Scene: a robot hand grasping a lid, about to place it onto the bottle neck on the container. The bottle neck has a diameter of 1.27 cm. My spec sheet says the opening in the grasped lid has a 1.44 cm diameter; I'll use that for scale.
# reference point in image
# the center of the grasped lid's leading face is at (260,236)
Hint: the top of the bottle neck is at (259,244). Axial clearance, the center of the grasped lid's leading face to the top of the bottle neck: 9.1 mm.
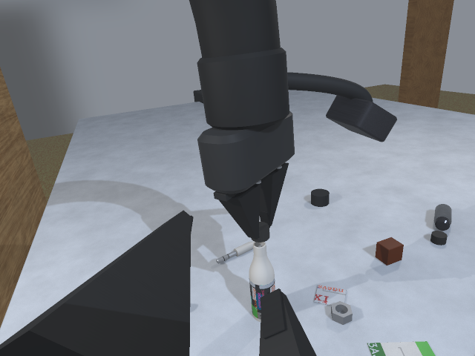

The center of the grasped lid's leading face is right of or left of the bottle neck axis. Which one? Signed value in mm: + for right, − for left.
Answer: 1.2

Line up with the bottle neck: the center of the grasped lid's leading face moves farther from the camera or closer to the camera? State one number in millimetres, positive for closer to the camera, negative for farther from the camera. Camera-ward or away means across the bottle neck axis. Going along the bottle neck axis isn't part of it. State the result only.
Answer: -1.5

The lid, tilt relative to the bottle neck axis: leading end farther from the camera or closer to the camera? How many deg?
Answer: 2 degrees farther

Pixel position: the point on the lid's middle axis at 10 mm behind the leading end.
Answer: (259,228)

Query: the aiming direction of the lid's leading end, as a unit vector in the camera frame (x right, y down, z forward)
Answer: [0.11, 0.90, 0.42]

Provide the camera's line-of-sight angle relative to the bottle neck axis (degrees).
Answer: 56

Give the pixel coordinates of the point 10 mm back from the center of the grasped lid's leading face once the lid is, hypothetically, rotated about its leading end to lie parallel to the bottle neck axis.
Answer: (259,227)

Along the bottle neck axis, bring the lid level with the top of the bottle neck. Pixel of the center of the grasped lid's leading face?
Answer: (260,244)
